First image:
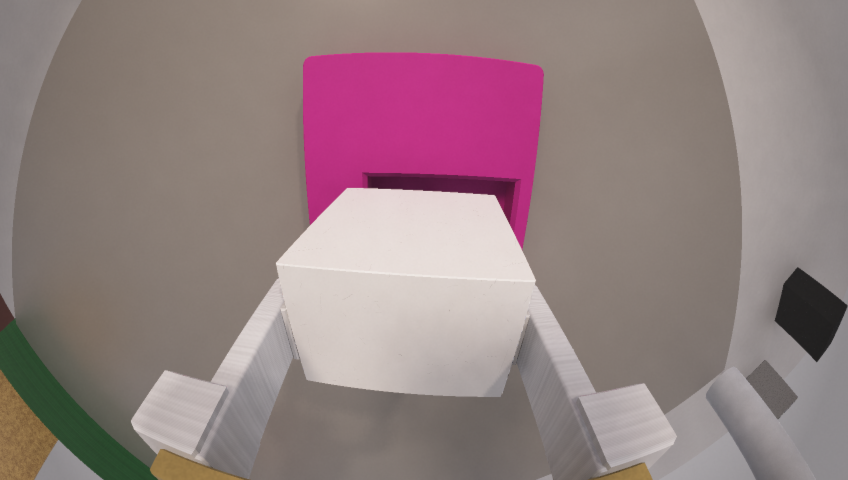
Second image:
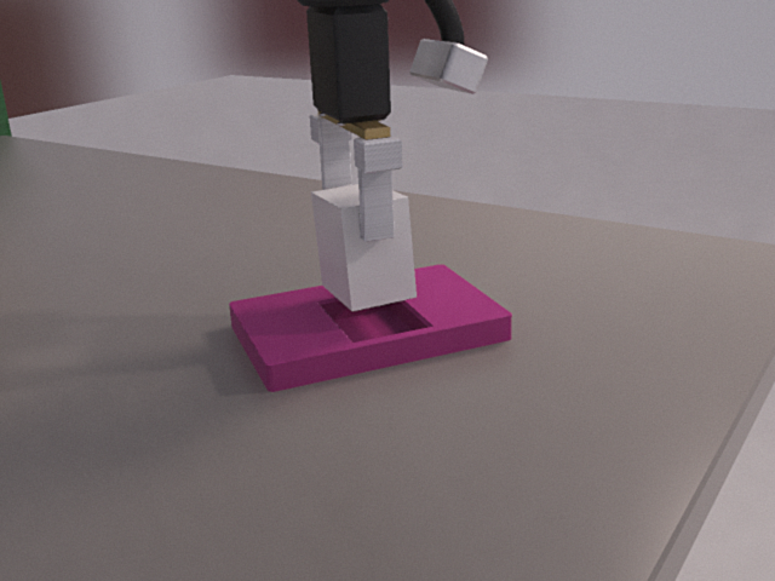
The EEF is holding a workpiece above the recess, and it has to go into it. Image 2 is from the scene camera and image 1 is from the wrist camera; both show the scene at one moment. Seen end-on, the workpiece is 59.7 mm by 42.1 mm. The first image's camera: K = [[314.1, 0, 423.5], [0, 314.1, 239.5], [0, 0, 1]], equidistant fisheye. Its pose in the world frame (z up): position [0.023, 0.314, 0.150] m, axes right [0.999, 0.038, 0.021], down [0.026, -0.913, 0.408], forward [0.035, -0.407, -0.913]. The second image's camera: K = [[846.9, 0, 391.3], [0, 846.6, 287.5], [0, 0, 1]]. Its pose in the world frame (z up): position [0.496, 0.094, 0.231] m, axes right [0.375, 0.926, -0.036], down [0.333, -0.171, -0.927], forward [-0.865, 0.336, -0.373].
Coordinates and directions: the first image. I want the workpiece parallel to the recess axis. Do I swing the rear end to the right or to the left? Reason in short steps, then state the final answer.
Leading end at (418, 238)
50 mm back along its center line: (405, 312)
If it were straight, that would be at (419, 309)
The difference has a component of 14.0 px to the left
At about 3.52 px/mm, that's 14.0 / 3.52 = 4.0 mm
Its rear end leans asin(4.0 / 50) = 5° that way, so its leading end points to the right
Final answer: Right

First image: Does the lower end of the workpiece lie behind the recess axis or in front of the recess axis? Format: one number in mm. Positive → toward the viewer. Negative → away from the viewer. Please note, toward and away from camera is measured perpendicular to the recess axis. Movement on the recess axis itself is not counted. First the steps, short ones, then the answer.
The first image: leading end at (418, 238), recess at (440, 231)
The second image: leading end at (367, 291), recess at (372, 313)
Let g be the gap along the axis, d the offset away from the first image's camera, and s the offset to the right in the first image
s ≈ -9.8 mm
In the first image it looks 1.4 mm out along the axis: 0.39 g + 0.92 d + 0.08 s = 1.4
In the second image it looks 14.1 mm out along the axis: 0.92 g - 0.18 d - 0.35 s = 14.1
Solving: g = 11.1 mm, d = -2.3 mm
Final answer: +2.3
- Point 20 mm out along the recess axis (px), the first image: (443, 250)
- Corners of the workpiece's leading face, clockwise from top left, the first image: (347, 187), (494, 195), (482, 283), (353, 275)
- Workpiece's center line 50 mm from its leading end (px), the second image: (359, 215)
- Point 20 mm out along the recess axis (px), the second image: (371, 283)
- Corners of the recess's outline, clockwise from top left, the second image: (319, 301), (389, 289), (429, 325), (354, 341)
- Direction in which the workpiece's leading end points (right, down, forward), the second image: [0.09, 0.95, 0.31]
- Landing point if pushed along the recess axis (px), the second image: (368, 307)
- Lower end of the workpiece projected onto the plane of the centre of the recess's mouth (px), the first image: (418, 228)
